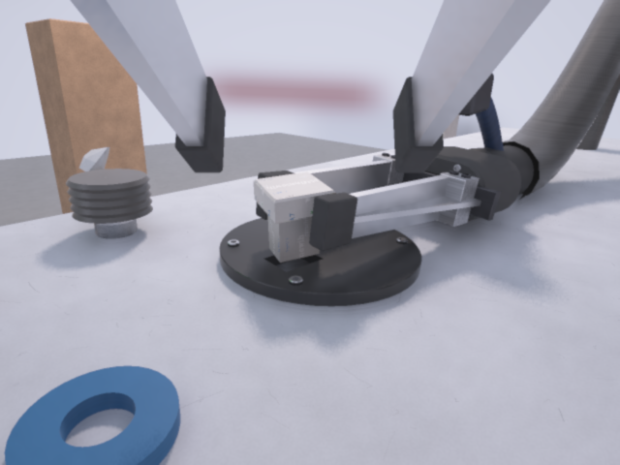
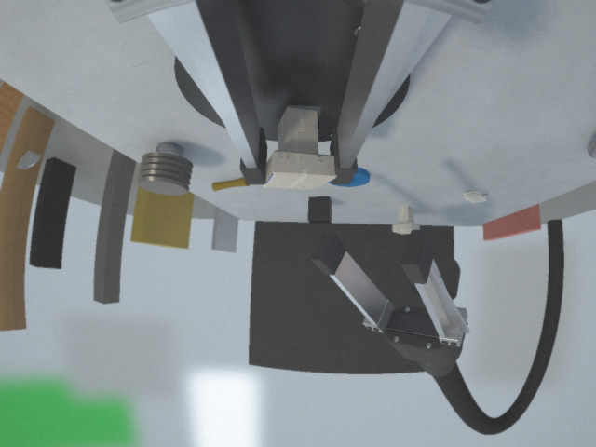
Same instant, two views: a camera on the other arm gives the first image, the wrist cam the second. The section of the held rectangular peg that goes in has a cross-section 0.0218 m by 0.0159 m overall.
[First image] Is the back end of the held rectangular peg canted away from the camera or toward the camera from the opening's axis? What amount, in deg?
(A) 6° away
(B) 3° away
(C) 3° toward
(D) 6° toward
D
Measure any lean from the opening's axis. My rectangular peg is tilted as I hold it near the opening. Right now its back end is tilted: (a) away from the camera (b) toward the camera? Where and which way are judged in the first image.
b
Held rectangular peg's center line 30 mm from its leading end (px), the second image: (297, 170)
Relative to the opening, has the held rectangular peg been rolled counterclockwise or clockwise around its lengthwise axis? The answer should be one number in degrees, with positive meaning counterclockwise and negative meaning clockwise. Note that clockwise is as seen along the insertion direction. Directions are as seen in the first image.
-16
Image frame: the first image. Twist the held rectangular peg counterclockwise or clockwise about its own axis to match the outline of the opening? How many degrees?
Counterclockwise, 16°
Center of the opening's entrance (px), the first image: (293, 258)
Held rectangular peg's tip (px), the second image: (296, 118)
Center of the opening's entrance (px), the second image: (303, 118)
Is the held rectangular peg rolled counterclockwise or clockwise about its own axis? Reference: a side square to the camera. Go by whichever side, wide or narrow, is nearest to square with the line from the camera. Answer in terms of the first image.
Counterclockwise
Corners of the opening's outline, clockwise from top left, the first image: (263, 258), (300, 247), (323, 258), (286, 271)
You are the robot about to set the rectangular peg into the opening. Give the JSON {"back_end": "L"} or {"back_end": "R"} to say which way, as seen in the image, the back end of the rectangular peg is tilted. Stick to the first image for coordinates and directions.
{"back_end": "L"}
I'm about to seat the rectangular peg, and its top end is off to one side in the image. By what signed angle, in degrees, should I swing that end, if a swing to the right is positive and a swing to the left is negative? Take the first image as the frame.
2°
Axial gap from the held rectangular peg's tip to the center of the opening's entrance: 0.2 cm
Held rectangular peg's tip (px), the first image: (294, 250)
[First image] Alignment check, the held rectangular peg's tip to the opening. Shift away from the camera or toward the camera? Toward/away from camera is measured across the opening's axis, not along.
Toward
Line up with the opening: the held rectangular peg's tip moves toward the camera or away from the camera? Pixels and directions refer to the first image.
Toward
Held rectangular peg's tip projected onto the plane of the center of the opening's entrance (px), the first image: (294, 254)
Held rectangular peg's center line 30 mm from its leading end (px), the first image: (293, 197)
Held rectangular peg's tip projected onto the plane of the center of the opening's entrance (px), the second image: (296, 115)
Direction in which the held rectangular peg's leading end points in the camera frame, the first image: [0.00, 0.89, 0.46]
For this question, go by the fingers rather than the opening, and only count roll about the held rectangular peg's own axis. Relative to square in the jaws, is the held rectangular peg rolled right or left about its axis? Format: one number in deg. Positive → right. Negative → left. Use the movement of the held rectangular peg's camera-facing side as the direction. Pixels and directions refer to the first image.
-16
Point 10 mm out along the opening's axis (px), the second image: (302, 133)
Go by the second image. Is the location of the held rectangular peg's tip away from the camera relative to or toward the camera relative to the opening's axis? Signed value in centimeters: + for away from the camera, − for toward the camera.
-0.3
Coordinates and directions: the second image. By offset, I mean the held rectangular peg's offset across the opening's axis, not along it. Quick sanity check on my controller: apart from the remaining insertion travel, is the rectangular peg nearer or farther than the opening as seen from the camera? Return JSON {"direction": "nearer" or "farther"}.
{"direction": "nearer"}
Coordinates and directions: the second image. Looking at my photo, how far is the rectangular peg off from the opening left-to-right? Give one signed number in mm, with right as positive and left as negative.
-4 mm
